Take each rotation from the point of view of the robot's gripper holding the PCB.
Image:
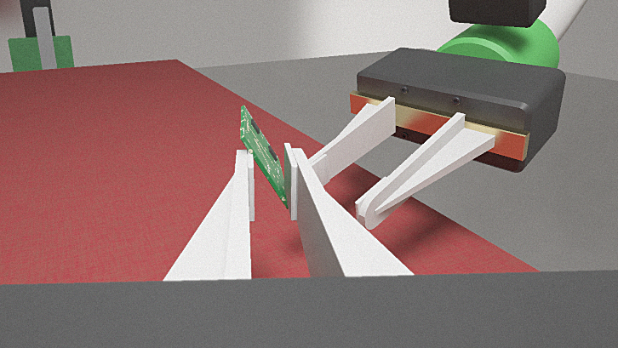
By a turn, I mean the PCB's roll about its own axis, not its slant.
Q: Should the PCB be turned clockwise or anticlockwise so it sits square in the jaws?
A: clockwise
